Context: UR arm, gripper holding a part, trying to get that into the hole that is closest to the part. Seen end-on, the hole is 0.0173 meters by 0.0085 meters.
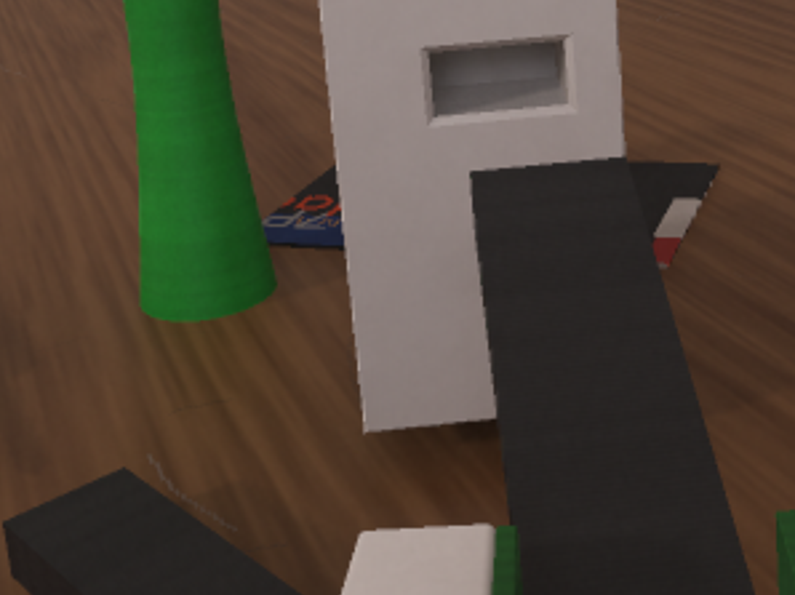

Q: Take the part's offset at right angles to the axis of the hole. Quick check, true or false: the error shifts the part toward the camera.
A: False

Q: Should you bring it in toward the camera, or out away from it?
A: In toward the camera

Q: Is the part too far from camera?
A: Yes

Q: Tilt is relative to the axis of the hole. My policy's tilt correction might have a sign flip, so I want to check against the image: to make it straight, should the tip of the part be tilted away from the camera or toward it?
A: The tip should be tilted away from the camera.

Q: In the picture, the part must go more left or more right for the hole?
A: More left

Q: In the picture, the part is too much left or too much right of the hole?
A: Too much right

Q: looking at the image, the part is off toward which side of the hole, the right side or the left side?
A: the right side
